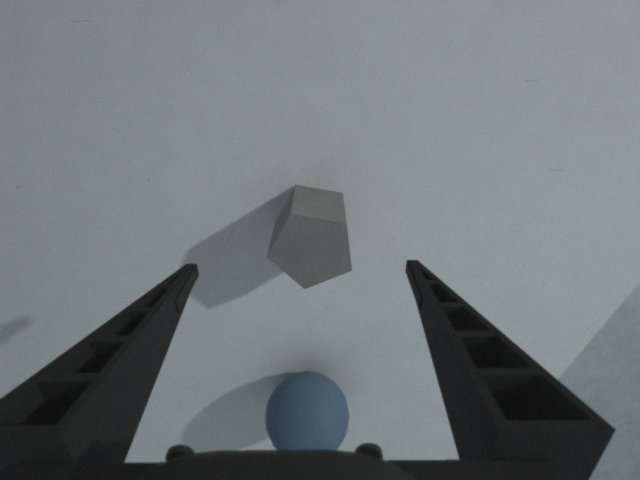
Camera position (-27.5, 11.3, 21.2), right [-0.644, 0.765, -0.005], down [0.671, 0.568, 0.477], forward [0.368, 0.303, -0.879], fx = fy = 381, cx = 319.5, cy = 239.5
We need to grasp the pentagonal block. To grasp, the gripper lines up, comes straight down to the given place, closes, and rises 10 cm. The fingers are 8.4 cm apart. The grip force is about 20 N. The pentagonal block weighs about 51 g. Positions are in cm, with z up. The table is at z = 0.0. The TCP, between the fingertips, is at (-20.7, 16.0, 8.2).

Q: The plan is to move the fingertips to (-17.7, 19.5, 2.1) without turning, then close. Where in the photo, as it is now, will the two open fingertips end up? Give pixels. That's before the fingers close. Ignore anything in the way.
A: (251, 276) and (390, 274)

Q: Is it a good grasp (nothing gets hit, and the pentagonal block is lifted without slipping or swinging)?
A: No.
